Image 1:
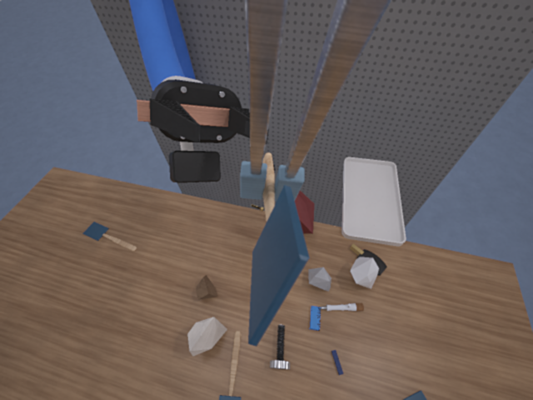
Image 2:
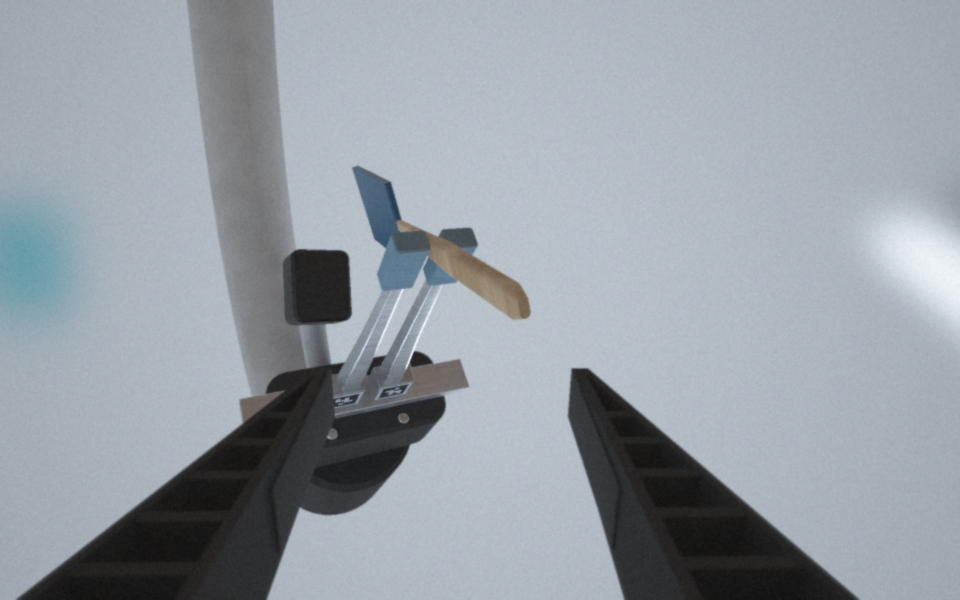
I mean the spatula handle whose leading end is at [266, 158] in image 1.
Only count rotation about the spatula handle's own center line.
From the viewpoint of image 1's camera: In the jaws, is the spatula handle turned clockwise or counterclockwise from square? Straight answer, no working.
clockwise
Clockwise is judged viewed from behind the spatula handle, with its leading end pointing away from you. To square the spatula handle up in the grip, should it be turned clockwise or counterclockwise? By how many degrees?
16° counterclockwise
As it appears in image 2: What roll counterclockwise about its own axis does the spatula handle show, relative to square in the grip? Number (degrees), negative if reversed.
16
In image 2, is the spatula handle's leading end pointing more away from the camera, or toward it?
toward
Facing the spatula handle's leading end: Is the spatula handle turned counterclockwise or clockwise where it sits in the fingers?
counterclockwise
